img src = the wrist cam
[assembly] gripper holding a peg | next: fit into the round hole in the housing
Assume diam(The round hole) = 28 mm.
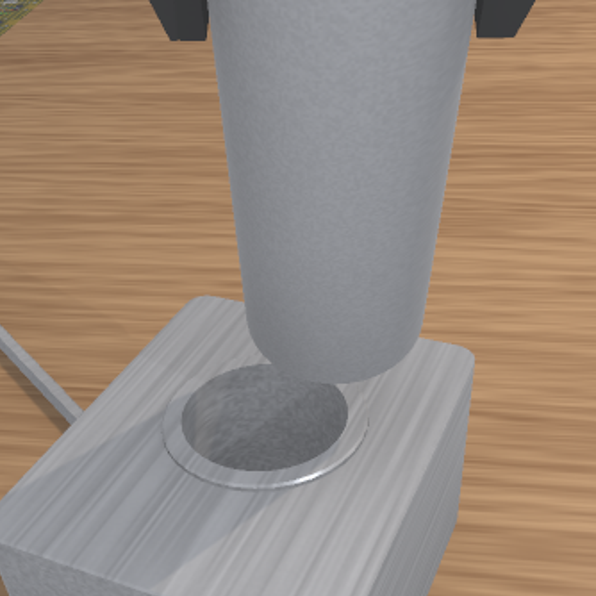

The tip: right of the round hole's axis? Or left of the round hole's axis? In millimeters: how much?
12.2 mm right

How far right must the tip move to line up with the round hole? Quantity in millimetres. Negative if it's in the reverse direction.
-12.2

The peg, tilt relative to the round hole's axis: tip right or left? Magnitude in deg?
0.4 degrees left

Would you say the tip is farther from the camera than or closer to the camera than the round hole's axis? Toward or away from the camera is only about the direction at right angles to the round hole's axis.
Farther

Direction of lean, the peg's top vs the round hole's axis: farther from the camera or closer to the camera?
Closer

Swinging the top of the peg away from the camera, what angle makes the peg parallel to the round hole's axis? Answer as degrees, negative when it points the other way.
19.0
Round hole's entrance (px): [264, 413]
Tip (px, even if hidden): [334, 318]
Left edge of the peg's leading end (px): [259, 321]
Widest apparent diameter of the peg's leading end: 149 px
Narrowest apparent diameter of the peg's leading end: 119 px
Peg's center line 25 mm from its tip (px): [336, 203]
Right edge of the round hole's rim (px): [347, 409]
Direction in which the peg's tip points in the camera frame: [0.03, 0.50, 0.86]
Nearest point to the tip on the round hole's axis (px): [257, 336]
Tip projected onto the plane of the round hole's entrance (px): [335, 395]
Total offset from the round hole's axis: 12.8 mm
